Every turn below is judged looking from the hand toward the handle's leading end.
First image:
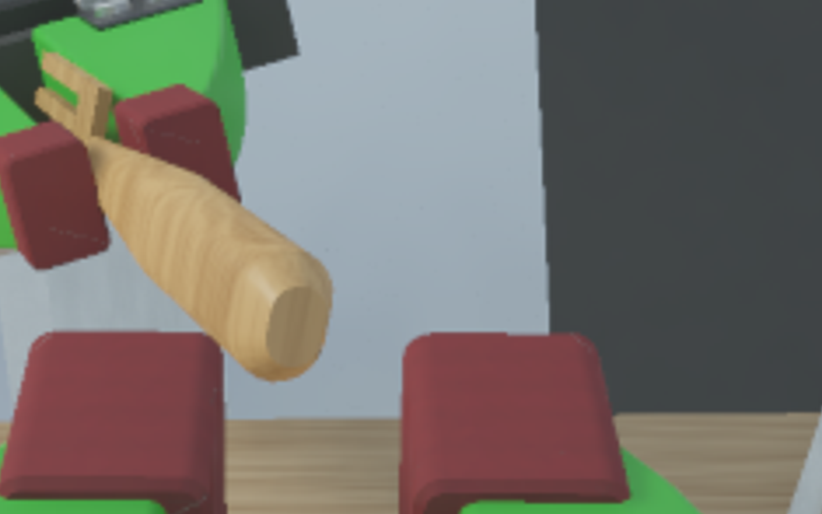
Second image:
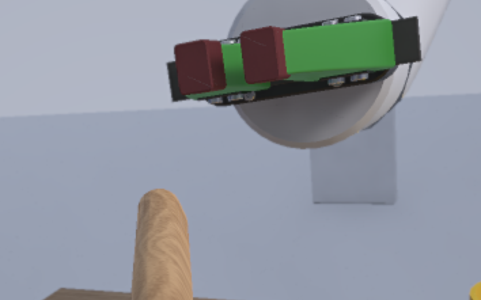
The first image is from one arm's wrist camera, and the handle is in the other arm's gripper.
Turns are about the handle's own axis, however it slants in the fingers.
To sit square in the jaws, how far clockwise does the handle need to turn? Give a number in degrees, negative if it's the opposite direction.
25
